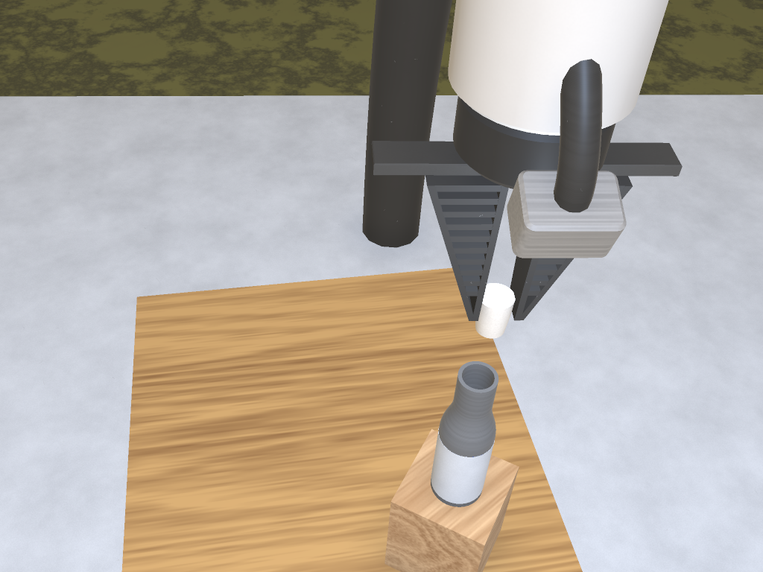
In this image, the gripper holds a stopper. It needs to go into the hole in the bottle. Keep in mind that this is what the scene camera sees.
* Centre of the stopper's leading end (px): (490, 327)
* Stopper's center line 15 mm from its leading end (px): (494, 307)
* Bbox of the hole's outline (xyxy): [461, 364, 494, 389]
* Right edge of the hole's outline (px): (494, 380)
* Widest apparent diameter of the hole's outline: 33 px
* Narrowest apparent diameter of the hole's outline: 25 px
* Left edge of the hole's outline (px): (462, 373)
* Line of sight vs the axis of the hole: 41 degrees
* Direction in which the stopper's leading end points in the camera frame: [-0.05, 0.72, 0.69]
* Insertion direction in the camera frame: [-0.05, 0.72, 0.69]
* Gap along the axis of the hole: 40.3 mm
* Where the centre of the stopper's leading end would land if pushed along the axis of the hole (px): (479, 377)
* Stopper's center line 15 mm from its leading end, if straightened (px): (494, 307)
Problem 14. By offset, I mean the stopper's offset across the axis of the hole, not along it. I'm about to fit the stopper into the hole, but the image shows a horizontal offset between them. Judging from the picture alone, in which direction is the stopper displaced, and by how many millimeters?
Right, 0.9 mm.
